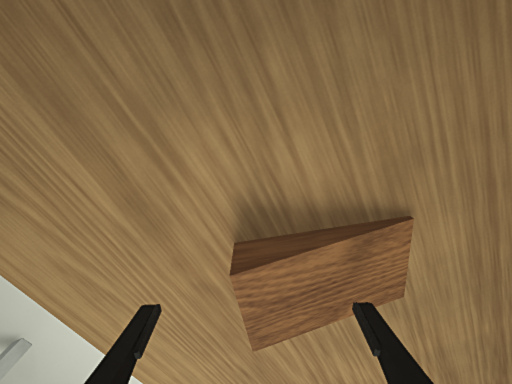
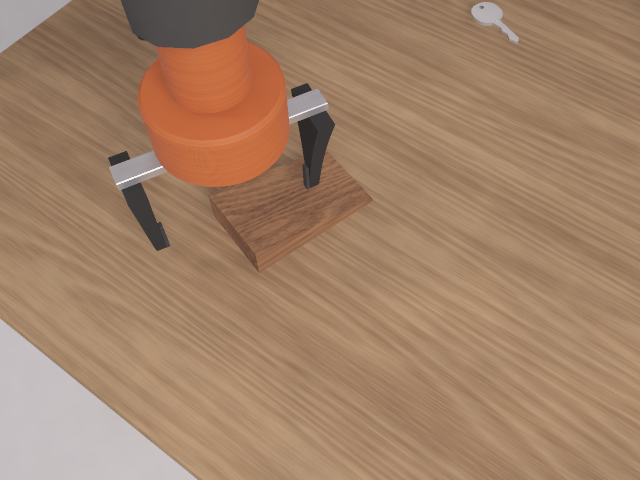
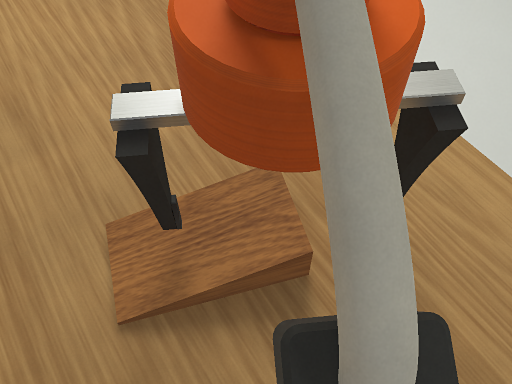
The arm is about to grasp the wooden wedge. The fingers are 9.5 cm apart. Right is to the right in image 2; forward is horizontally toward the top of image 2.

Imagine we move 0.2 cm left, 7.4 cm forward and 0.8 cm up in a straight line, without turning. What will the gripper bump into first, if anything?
Nothing
